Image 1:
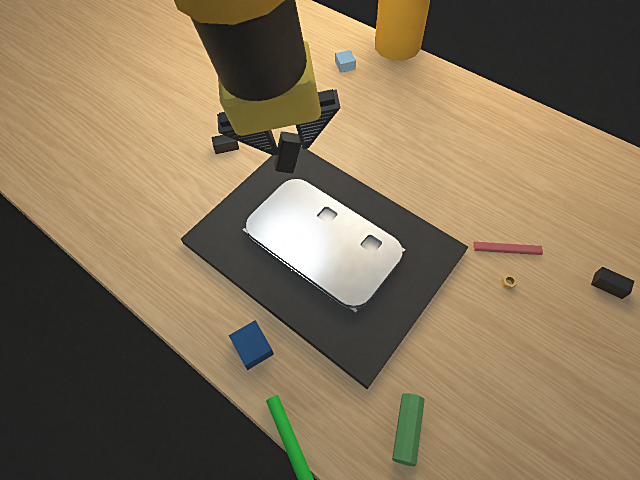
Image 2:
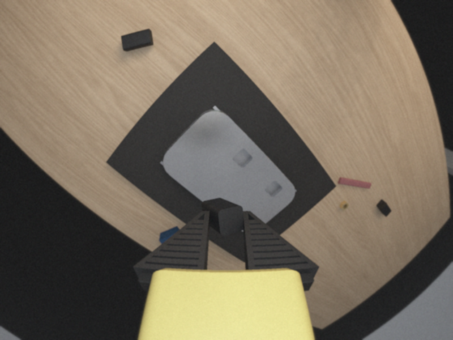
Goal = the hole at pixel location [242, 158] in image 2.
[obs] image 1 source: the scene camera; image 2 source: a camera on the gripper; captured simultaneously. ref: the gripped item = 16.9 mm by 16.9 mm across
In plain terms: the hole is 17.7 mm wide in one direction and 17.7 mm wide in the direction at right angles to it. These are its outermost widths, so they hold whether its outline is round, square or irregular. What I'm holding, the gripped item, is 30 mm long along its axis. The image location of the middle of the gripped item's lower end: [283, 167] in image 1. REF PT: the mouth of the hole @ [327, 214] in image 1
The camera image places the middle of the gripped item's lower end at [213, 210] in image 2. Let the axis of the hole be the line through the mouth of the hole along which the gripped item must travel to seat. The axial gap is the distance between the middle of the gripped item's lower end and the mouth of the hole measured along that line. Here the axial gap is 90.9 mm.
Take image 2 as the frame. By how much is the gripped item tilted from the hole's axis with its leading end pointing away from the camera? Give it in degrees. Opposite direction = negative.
13
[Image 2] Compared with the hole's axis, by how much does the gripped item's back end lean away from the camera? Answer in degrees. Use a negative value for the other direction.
-13
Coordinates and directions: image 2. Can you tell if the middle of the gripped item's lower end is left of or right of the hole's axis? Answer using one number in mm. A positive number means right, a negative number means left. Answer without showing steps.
-38.9
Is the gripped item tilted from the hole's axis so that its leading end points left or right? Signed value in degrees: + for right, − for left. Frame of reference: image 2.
-23
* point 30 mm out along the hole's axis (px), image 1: [327, 198]
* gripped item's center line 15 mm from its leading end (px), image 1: [287, 152]
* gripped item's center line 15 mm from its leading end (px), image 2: [221, 215]
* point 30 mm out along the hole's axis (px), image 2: [248, 169]
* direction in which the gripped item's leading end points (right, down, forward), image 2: [-0.43, -0.07, 0.90]
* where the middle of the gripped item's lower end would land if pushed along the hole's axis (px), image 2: [206, 163]
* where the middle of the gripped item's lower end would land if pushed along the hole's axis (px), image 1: [291, 222]
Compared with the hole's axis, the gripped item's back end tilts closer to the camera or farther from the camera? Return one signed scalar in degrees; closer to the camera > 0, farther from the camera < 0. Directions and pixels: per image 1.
-20
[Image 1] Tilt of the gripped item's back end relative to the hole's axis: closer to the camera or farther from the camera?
farther
